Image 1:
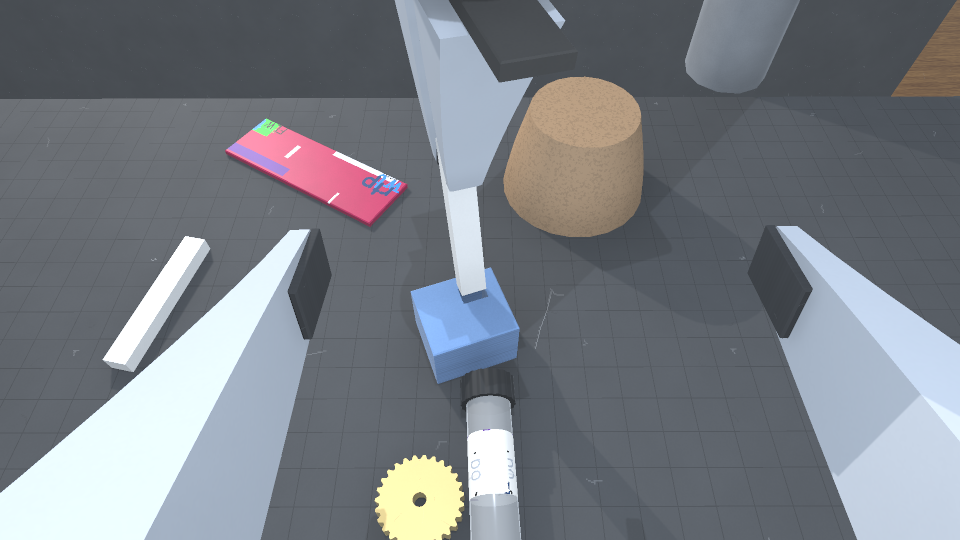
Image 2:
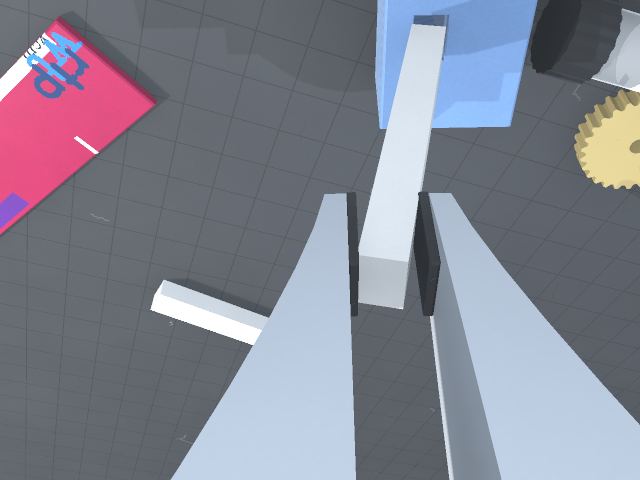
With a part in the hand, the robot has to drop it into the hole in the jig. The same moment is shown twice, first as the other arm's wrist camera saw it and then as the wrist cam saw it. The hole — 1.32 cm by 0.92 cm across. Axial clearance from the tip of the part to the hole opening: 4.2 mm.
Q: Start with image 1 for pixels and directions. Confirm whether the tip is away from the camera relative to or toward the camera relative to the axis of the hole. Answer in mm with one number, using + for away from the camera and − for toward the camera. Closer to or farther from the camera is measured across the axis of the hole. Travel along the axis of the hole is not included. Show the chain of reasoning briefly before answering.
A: Image 1: tip at [471, 286], hole at [473, 292]
Image 2: tip at [426, 47], hole at [429, 38]
Let g be the gap along the axis, d the offset away from image 1's camera, and s the offset to the right in image 1
s ≈ -0.8 mm
In image 1 it looks 3.1 mm out along the axis: 0.56 g + 0.83 d = 3.1
In image 2 it looks 2.1 mm out along the axis: 0.48 g - 0.5 d - 0.72 s = 2.1
Solving: g = 4.1 mm, d = 0.9 mm
=> 0.9

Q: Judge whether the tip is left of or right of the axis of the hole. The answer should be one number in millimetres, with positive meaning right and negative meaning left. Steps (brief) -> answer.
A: Tip at [471, 286], hole at [473, 292]
Gap along the axis ≈ 4.2 mm
Pushed straight in, it lands at [471, 291]
Its miss has a component of 1.6 px left
Scale that way ≈ 1.96 px/mm
Offset = 1.6 / 1.96 = 0.8 mm
=> -0.8

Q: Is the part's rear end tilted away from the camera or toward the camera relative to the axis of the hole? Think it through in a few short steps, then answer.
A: If it were straight, the part would be seen about 34° from end-on
It's seen about 45° from end-on
Its rear end leans 45 - 34 = 11° away from the camera, so its tip points toward the camera
=> away

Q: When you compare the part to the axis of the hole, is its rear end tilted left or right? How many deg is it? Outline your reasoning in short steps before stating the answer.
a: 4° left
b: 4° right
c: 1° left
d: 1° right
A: Tip at [471, 286]
50 mm back along its center line: [461, 207]
If it were straight, that would be at [469, 221]
The difference has a component of 7.9 px left
At about 2.27 px/mm, that's 7.9 / 2.27 = 3.5 mm
Its rear end leans asin(3.5 / 50) = 4° that way, so its tip points right
=> a

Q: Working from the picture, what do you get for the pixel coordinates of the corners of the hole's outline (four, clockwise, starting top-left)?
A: [458, 289], [482, 282], [488, 296], [463, 303]

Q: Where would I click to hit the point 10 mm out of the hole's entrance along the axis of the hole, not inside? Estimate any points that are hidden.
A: [472, 281]

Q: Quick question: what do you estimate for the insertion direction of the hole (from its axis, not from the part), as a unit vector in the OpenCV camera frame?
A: [0.00, 0.59, 0.81]

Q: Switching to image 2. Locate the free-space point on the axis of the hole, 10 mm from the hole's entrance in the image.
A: [433, 57]

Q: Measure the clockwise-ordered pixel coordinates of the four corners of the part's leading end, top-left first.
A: [411, 24], [446, 26], [440, 70], [408, 67]

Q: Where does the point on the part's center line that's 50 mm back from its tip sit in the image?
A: [404, 162]

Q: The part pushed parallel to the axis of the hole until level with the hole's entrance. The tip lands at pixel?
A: [424, 40]

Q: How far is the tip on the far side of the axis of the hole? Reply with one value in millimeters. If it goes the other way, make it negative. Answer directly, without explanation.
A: 0.1
